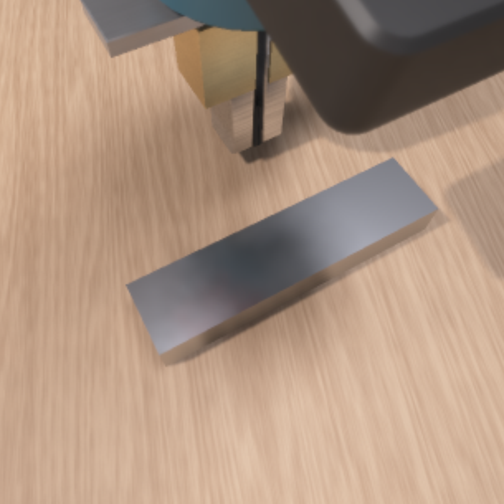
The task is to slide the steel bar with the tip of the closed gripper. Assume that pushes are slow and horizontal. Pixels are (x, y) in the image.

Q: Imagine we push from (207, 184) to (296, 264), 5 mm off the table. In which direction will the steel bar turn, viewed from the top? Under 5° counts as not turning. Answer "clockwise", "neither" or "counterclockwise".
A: neither
